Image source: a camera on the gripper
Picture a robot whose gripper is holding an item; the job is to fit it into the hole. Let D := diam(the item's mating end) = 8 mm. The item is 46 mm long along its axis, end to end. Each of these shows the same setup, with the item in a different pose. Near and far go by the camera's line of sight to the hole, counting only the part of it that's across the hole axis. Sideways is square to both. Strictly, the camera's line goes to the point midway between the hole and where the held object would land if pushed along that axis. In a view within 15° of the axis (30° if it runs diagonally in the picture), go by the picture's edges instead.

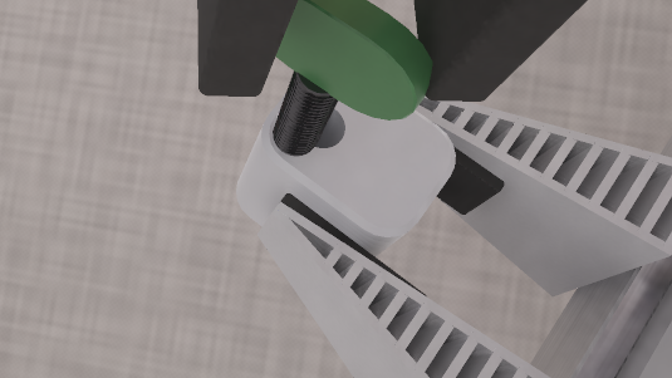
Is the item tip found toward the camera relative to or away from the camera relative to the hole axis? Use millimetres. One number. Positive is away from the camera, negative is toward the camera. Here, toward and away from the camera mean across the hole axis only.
-4

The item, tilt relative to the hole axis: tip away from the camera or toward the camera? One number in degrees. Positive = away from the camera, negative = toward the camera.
0

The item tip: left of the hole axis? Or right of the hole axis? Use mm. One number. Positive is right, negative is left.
-3

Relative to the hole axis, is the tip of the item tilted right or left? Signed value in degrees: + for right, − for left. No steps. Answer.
2

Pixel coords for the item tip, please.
[294, 136]

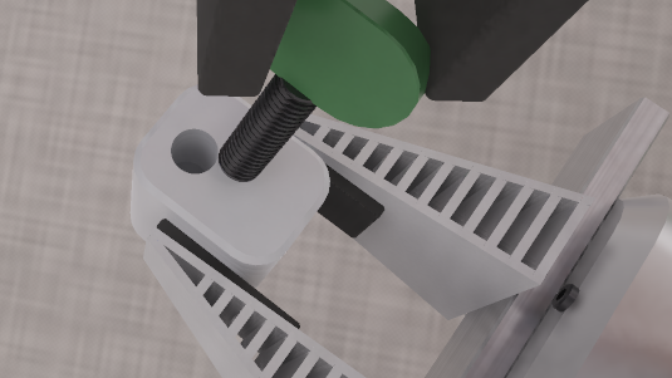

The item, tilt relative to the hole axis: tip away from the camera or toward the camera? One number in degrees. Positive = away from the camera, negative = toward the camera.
-14

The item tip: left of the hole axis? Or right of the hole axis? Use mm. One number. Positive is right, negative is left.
8

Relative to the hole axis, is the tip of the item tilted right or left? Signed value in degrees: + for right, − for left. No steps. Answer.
-10

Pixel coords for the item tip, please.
[239, 162]

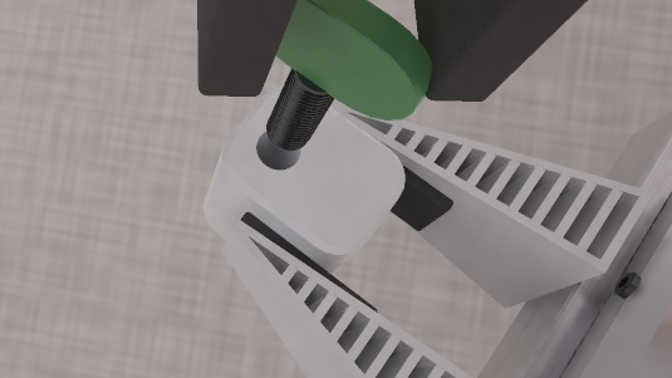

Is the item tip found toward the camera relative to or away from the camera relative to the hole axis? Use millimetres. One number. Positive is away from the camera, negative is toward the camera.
0

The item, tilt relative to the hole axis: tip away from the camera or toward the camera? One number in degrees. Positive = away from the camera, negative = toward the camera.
0

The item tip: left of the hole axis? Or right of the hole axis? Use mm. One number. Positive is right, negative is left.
0

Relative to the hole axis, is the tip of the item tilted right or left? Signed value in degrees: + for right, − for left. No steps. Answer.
0

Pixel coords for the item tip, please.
[288, 130]

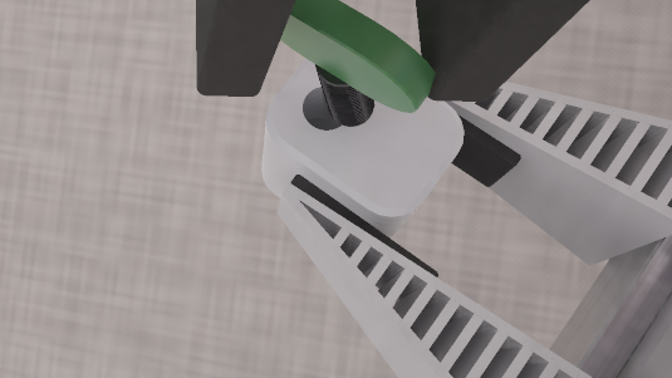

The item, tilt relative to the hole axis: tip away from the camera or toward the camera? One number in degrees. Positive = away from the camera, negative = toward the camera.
7

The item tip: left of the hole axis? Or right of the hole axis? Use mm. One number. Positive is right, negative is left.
4

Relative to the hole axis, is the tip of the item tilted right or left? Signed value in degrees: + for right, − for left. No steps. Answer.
8

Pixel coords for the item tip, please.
[351, 105]

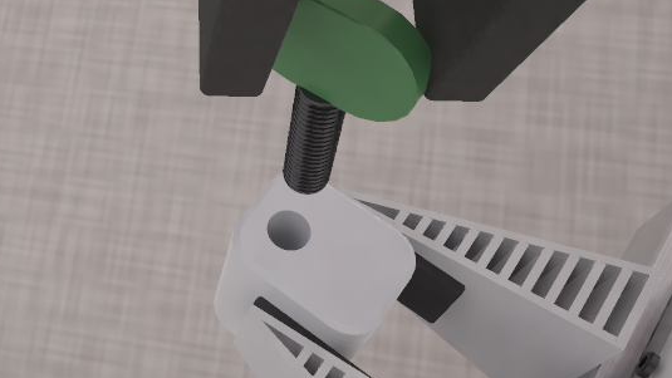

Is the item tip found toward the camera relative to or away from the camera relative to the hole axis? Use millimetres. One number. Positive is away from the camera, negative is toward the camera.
2

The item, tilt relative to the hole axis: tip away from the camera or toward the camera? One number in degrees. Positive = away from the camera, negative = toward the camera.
-1

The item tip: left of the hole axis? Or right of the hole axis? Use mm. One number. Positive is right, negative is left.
-1

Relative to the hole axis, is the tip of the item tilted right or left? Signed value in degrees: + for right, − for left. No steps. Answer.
5

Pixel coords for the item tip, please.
[305, 175]

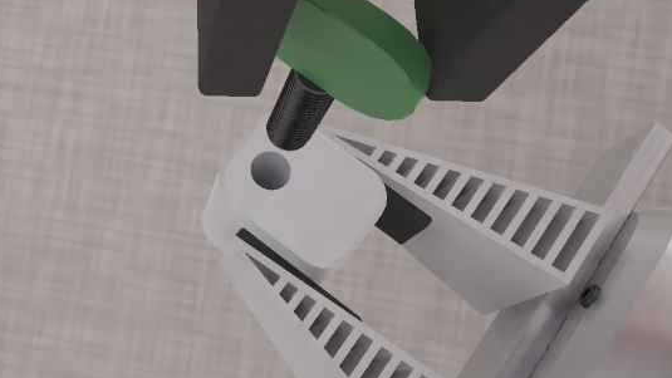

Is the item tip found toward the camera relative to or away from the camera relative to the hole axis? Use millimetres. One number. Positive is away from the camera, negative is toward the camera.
-1

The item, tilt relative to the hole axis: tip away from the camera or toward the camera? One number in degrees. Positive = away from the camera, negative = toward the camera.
0

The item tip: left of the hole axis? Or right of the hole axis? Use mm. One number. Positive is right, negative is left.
-1

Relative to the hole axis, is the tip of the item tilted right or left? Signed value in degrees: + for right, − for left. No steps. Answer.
0

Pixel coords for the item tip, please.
[288, 130]
